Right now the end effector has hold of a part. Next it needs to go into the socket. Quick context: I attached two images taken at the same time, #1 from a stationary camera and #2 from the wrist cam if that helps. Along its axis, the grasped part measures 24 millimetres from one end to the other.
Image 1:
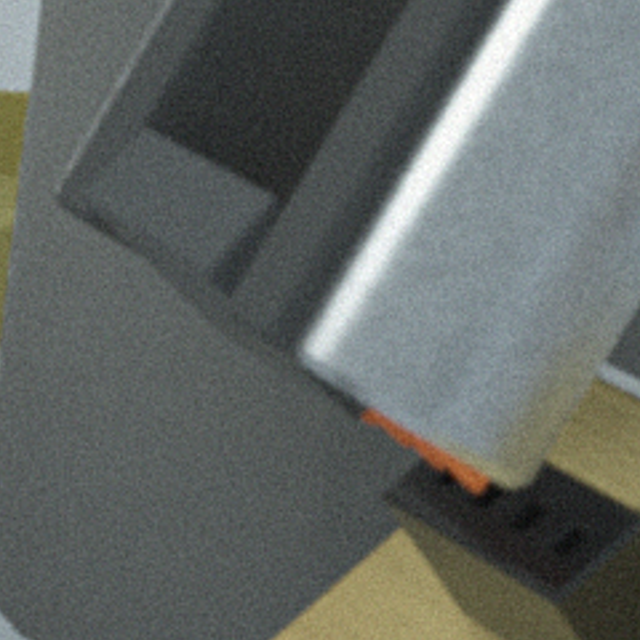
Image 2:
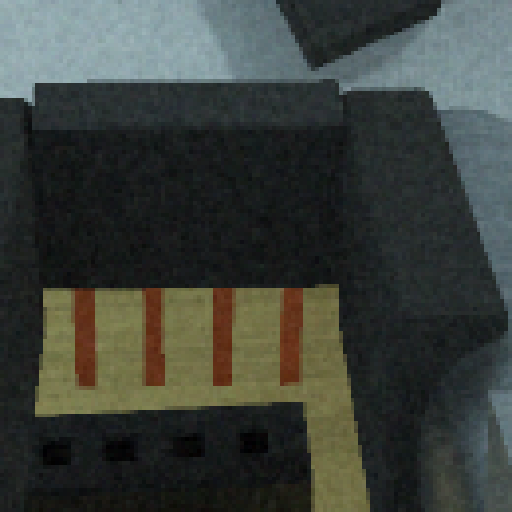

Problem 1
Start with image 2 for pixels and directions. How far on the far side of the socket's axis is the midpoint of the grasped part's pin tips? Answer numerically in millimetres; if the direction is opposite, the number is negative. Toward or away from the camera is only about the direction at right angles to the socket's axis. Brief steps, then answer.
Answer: Image 2: leading end at (188, 379), socket at (155, 446)
Image 1: leading end at (427, 446), socket at (508, 503)
Let g be the gap along the axis, d the offset away from image 2's camera, and s the offset to the right in image 2
s ≈ 2.7 mm
In image 2 it looks 4.8 mm out along the axis: 0.64 g + 0.76 d - 0.01 s = 4.8
In image 1 it looks 5.9 mm out along the axis: 0.86 g - 0.12 d + 0.5 s = 5.9
Solving: g = 5.5 mm, d = 1.7 mm
=> 1.7
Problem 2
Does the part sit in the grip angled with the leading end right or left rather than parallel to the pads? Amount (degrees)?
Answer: Left, 1°
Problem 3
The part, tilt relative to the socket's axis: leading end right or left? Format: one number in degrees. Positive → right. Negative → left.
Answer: -2
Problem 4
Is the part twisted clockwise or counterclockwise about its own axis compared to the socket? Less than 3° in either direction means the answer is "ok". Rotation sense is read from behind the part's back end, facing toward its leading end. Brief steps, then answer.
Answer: Across its leading end, its midline runs from (76, 381) to (299, 378)
Matched to the socket, that would run from (76, 383) to (299, 376)
So it's rolled about 2° clockwise
=> ok
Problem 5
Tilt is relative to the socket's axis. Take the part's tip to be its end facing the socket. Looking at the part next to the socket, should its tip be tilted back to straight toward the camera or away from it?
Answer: Its tip should be tilted back away from the camera.
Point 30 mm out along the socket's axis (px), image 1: (265, 142)
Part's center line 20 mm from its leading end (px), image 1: (221, 243)
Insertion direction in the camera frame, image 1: [0.49, 0.71, 0.51]
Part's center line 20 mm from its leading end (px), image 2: (187, 155)
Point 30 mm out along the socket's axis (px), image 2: (140, 154)
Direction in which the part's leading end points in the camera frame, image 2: [-0.01, 0.83, 0.55]
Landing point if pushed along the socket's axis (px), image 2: (190, 427)
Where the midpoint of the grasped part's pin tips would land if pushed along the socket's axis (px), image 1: (469, 508)
